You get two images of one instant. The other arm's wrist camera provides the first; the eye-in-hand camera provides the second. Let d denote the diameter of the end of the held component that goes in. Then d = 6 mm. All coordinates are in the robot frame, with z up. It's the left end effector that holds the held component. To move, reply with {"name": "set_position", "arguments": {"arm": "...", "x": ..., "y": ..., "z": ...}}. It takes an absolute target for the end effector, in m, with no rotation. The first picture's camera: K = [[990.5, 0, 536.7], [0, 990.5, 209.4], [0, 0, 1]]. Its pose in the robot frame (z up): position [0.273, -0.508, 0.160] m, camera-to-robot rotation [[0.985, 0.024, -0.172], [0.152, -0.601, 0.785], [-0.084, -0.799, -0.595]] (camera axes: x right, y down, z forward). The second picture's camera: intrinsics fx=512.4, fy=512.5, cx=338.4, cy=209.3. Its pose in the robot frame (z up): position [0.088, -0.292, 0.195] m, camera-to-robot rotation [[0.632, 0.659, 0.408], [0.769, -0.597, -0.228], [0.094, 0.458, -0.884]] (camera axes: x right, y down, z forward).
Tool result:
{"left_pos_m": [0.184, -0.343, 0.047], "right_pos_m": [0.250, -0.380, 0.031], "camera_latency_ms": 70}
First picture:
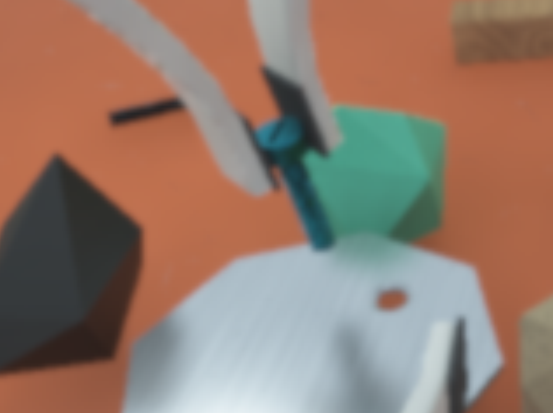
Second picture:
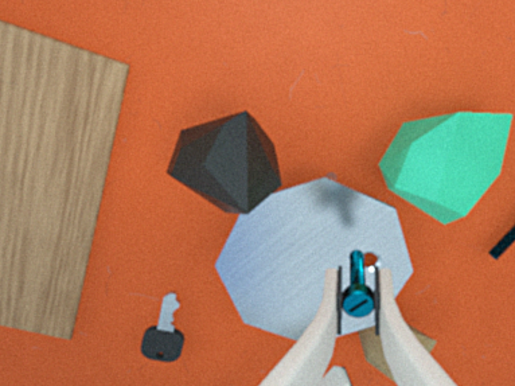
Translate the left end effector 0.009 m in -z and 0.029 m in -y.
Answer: {"name": "set_position", "arguments": {"arm": "left", "x": 0.184, "y": -0.372, "z": 0.038}}

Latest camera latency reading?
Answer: 70 ms
